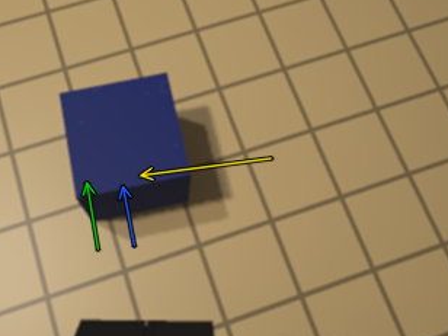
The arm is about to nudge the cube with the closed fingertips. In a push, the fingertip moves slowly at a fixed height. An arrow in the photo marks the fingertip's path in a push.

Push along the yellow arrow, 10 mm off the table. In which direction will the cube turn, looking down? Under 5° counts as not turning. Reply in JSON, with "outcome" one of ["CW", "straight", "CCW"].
{"outcome": "CW"}
